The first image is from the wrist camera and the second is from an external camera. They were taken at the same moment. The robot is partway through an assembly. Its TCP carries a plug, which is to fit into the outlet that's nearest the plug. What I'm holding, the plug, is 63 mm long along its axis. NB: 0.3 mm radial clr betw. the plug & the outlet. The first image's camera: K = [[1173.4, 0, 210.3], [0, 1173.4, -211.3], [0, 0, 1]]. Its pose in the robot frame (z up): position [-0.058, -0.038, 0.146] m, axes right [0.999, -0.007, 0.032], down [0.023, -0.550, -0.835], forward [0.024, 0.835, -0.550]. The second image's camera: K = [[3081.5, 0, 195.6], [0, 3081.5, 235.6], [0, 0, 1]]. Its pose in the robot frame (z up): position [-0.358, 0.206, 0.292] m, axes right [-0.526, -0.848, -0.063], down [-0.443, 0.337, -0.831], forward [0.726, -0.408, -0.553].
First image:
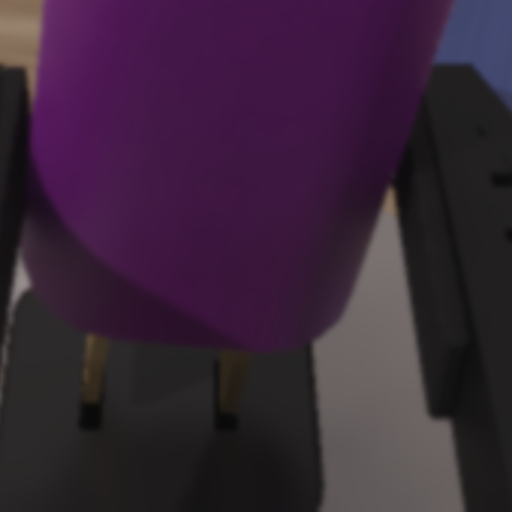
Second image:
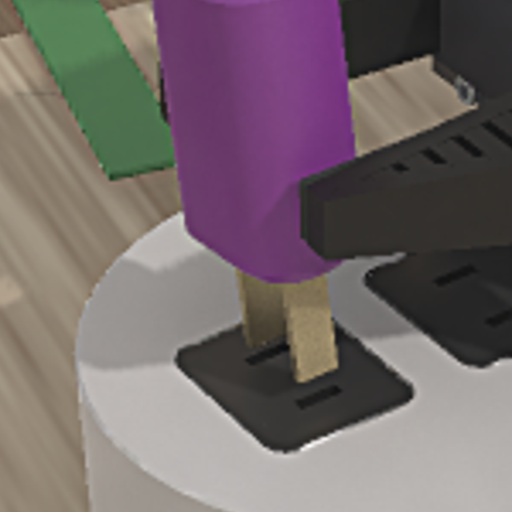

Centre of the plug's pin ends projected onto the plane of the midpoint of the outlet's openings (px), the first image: [159, 393]
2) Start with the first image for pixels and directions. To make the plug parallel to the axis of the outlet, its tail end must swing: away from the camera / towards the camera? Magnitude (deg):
0°
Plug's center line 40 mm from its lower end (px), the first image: [224, 80]
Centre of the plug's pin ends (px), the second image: [291, 358]
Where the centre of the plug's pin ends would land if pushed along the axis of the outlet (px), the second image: [292, 374]
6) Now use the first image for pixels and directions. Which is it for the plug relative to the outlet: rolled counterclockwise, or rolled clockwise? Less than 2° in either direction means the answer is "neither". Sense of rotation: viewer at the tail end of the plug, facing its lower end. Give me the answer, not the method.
neither
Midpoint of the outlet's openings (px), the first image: [159, 394]
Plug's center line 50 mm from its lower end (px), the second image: [248, 35]
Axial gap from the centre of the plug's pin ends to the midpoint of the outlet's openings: 2.9 mm
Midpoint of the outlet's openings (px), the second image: [293, 375]
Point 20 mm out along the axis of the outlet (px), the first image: [160, 266]
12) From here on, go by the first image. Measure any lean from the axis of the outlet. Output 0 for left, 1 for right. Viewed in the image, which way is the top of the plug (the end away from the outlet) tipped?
1
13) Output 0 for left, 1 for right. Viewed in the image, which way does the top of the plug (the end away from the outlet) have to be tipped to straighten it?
0
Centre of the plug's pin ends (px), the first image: [160, 376]
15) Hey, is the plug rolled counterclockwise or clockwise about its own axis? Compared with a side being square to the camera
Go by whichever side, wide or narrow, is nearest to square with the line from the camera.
Counterclockwise
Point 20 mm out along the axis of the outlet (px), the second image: [286, 257]
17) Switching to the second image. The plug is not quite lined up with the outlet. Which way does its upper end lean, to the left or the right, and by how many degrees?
To the left, 4°
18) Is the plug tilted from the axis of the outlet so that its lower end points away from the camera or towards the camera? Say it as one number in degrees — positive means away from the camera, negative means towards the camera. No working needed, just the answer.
-5
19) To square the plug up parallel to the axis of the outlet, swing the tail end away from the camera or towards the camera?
Towards
